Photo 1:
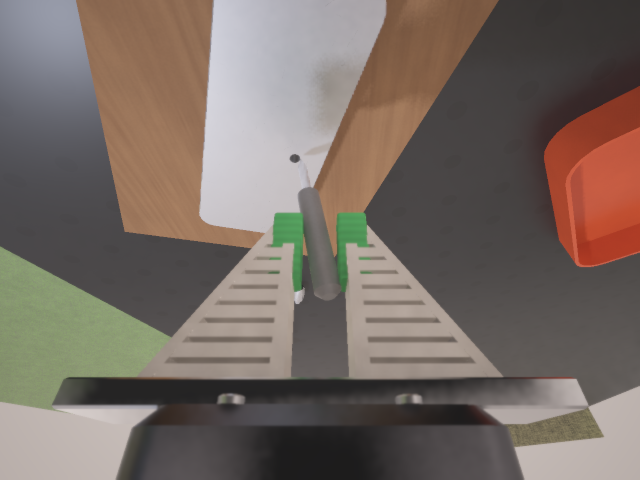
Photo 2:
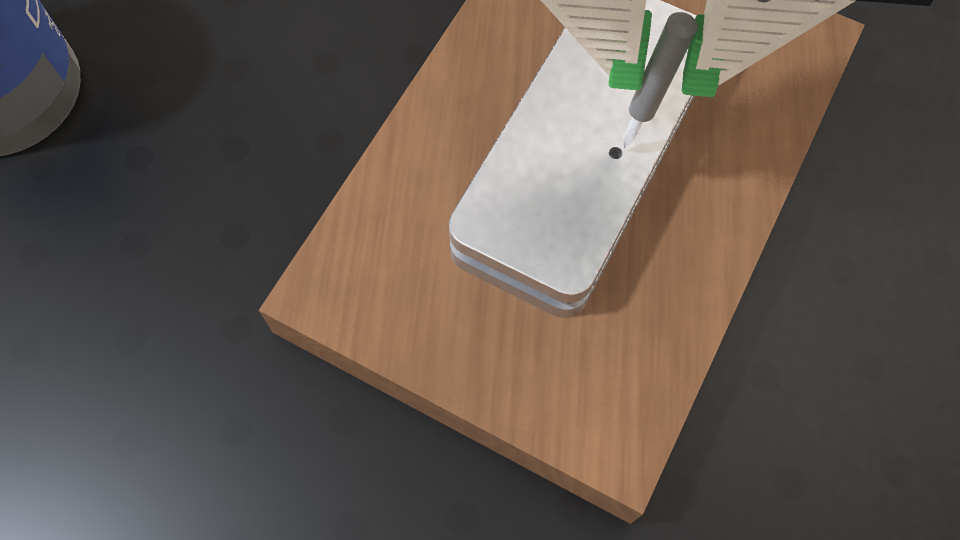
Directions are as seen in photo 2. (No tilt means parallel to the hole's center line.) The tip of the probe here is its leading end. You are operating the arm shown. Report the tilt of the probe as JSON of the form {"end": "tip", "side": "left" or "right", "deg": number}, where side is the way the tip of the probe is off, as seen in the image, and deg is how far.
{"end": "tip", "side": "left", "deg": 5}

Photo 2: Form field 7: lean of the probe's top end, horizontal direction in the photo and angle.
Right, 5°

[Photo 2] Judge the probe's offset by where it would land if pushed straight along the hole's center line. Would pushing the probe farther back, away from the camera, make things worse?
Yes

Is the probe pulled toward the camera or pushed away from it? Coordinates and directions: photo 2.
pushed

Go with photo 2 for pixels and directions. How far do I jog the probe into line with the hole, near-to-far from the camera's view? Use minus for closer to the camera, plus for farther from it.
-1.6 mm

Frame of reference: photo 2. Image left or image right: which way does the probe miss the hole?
Image right
